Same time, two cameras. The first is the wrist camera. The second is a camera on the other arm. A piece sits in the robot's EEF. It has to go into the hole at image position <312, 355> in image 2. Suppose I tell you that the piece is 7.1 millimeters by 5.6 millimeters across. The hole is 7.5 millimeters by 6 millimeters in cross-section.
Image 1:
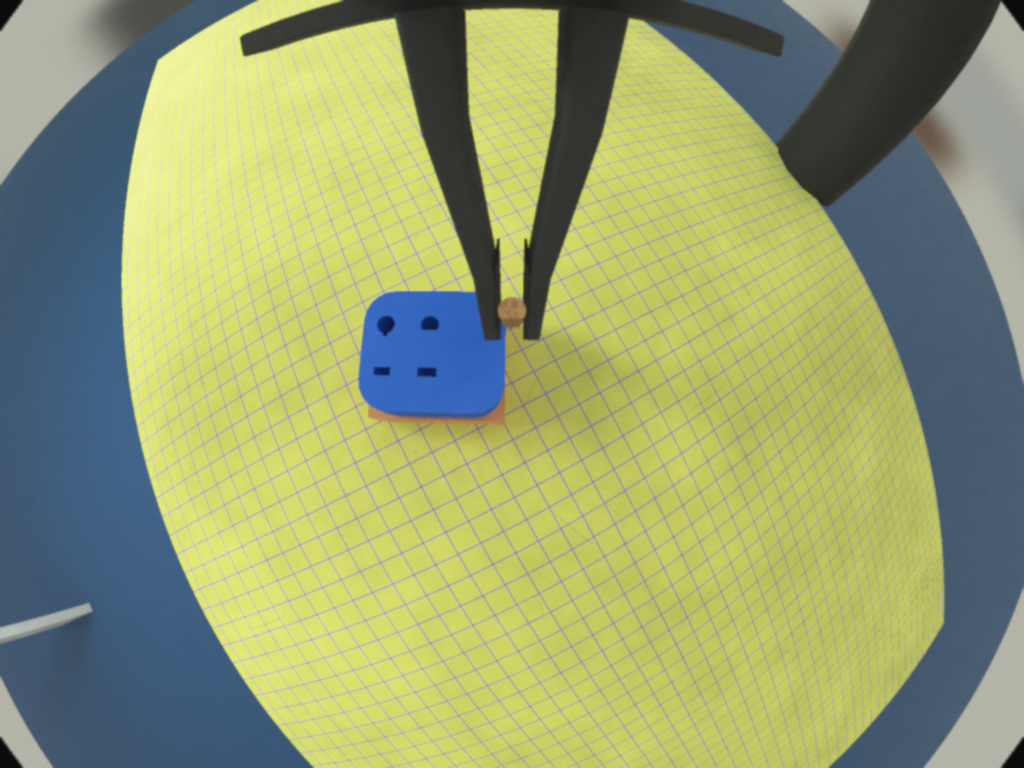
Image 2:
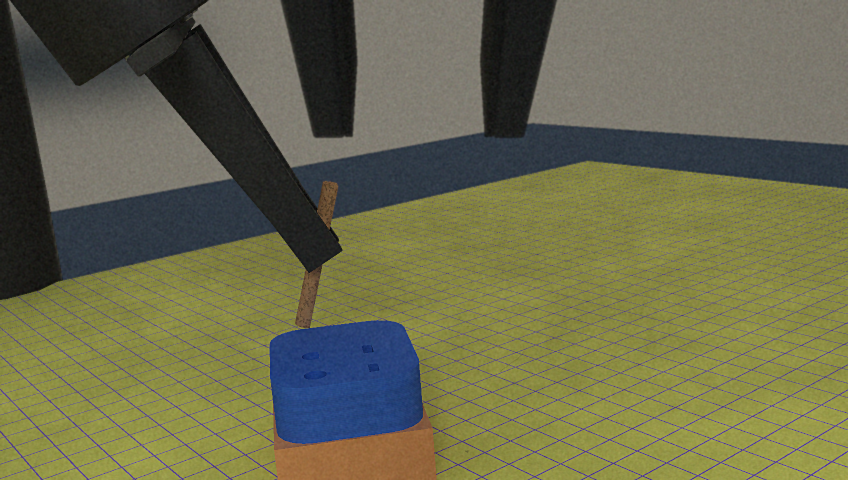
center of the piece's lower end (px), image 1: (511, 322)
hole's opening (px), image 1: (429, 324)
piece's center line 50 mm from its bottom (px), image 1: (511, 312)
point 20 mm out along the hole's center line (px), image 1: (422, 306)
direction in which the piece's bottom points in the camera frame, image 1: [0.00, -0.11, 0.99]
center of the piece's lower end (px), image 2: (304, 324)
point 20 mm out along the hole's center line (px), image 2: (306, 301)
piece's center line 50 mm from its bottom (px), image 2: (328, 200)
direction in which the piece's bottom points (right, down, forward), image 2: [-0.22, 0.94, 0.26]
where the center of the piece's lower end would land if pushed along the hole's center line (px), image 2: (304, 326)
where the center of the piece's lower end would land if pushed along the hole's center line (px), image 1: (511, 323)
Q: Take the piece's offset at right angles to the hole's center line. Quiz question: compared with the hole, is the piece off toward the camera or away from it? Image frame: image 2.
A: Away from it
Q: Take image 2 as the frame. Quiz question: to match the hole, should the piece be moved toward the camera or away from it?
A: Toward it
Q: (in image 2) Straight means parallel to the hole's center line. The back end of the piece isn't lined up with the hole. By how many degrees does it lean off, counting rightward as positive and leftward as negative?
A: +16°
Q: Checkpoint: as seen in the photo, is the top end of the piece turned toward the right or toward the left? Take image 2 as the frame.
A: right
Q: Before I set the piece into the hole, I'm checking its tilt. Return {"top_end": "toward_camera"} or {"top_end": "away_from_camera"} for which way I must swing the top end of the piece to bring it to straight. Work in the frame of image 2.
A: {"top_end": "away_from_camera"}
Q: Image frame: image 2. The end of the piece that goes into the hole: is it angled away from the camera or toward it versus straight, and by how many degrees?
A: Away from the camera, 4°
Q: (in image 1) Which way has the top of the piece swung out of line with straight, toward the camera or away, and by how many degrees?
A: Toward the camera, 16°
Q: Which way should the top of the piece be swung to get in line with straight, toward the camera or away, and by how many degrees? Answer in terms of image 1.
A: Away from the camera, 16°
